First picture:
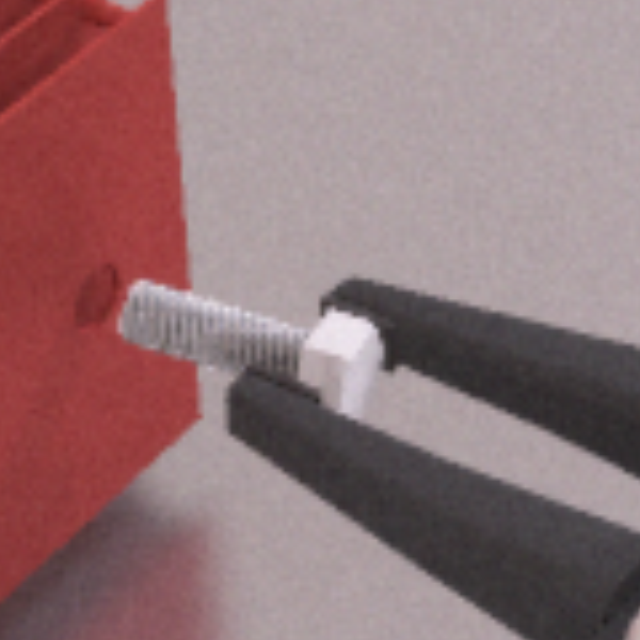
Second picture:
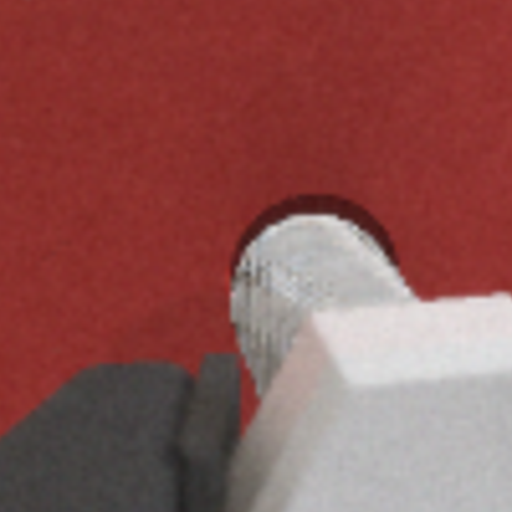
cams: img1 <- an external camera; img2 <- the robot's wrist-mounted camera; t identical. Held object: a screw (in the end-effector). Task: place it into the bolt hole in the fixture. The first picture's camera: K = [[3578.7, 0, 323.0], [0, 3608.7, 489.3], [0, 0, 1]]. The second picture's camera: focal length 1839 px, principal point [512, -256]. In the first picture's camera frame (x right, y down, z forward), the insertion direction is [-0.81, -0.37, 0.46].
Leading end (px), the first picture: [134, 310]
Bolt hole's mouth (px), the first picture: [96, 298]
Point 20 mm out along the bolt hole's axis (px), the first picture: [182, 336]
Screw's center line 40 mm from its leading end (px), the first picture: [329, 370]
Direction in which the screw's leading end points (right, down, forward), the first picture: [-0.90, -0.28, 0.34]
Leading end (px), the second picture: [309, 293]
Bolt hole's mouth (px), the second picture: [314, 279]
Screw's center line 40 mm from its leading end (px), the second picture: [422, 495]
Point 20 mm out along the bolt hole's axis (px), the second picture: [308, 353]
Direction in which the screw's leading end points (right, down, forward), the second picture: [-0.25, 0.03, 0.97]
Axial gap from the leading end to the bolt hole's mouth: 9.0 mm
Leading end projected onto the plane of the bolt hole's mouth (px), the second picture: [312, 263]
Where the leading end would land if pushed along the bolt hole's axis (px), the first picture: [95, 293]

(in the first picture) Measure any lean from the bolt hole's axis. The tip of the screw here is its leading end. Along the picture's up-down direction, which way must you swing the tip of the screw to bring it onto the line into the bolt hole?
Upward

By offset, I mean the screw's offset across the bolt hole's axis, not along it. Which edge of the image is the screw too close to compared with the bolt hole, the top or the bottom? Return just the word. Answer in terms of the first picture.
top

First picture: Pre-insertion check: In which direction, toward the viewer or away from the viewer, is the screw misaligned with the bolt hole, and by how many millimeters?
Toward the viewer, 1.0 mm

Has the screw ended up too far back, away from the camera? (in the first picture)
No

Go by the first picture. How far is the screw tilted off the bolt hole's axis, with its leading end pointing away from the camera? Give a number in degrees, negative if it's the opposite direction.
-7.2

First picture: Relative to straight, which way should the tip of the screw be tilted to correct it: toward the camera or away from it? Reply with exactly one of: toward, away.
away

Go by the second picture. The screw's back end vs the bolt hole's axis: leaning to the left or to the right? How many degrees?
Right, 9.6 degrees

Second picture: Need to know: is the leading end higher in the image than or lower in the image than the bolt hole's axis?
Higher

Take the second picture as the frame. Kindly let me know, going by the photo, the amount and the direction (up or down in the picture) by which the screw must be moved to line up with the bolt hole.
Down, 1.2 mm
